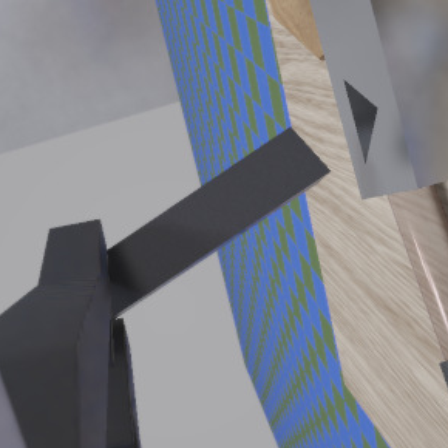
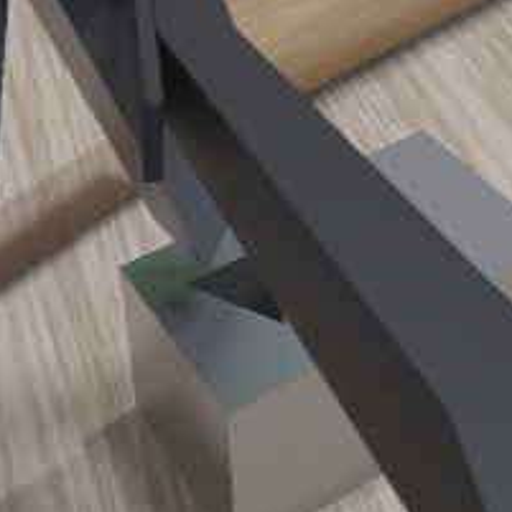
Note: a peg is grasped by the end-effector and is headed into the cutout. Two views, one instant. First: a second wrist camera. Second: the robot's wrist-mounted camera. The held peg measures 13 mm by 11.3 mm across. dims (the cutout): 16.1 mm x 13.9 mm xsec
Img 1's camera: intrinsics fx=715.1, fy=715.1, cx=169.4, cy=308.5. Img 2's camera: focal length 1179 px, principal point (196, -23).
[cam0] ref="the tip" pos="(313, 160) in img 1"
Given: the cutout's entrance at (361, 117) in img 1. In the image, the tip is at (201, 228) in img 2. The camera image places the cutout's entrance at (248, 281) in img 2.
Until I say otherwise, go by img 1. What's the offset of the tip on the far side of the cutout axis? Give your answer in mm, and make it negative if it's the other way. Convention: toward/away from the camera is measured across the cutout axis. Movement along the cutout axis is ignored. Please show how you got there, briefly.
Img 1: tip at (313, 160), cutout at (361, 117)
Img 2: tip at (201, 228), cutout at (248, 281)
Let g be the gap along the axis, d the offset away from img 1's camera, and s the offset downward in img 1
s ≈ 4.8 mm
In img 1 it looks 9.9 mm out along the axis: 0.95 g + 0.3 d - 0.01 s = 9.9
In img 2 it looks -6.3 mm across the axis (right is positive): -0.45 d - 0.89 s = -6.3
Solving: g = 9.0 mm, d = 4.5 mm
So: +4.5
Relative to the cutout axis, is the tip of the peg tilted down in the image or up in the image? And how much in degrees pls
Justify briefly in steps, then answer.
Tip at (313, 160)
30 mm back along its center line: (177, 251)
If it were straight, that would be at (156, 206)
The difference has a component of 49.2 px down in the image
At about 5.43 px/mm, that's 49.2 / 5.43 = 9.1 mm
Its rear end leans asin(9.1 / 30) = 18° that way, so its tip points up in the image
So: 18 deg up
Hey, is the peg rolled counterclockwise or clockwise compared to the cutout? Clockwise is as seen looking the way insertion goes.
clockwise
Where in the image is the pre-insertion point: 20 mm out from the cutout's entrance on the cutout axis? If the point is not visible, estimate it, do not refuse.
(252, 149)
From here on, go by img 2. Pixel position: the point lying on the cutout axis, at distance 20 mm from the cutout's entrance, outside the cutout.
(243, 175)
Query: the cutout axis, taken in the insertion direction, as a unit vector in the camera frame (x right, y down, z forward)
[0.05, 0.85, 0.53]
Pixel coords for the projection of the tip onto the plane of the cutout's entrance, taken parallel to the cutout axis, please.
(204, 274)
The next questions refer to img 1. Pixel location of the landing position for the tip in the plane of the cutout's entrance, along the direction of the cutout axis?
(360, 146)
